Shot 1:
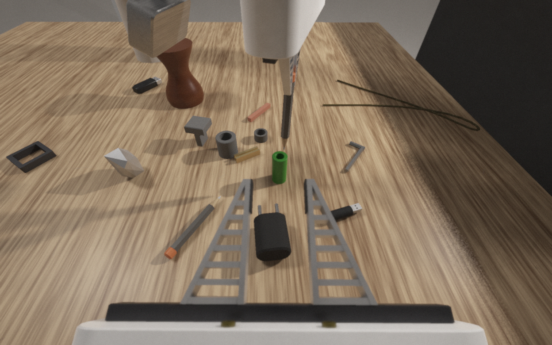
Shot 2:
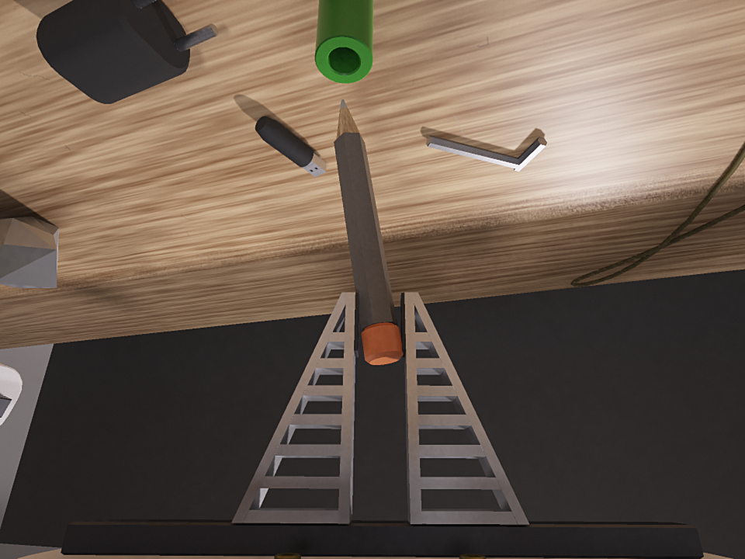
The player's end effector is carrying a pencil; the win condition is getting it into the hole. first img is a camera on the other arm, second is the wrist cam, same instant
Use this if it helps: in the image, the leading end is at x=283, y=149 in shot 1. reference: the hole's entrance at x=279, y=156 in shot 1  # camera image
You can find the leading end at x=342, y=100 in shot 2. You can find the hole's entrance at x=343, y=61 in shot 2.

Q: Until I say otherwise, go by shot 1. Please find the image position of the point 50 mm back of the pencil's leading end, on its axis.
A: x=287, y=108
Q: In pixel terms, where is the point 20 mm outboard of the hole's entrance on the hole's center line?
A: x=280, y=143
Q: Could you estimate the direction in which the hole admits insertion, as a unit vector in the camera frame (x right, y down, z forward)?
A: [-0.01, 0.68, 0.73]
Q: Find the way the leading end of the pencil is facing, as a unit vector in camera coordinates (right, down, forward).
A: [-0.05, 0.78, 0.62]
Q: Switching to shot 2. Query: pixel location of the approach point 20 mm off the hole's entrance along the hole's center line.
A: x=341, y=109
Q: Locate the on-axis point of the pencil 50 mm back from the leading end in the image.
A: x=364, y=236
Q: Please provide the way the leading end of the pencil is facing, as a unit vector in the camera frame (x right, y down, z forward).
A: [-0.15, -0.91, 0.39]
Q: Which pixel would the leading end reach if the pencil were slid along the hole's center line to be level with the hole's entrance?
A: x=343, y=73
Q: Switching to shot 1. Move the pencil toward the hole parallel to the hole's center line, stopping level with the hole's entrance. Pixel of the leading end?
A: x=283, y=157
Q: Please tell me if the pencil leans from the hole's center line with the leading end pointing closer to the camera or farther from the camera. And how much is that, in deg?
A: Closer, 9°
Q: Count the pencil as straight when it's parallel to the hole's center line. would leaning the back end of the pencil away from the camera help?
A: no
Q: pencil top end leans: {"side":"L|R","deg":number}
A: {"side":"R","deg":2}
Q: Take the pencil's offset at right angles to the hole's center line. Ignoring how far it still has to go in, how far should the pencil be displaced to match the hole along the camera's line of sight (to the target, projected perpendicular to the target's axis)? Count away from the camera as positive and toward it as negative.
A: +1 mm
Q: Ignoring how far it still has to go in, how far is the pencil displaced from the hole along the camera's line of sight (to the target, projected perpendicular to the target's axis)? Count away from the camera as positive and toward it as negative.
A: -1 mm
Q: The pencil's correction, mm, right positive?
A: -5 mm
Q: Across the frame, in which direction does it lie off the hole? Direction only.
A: right
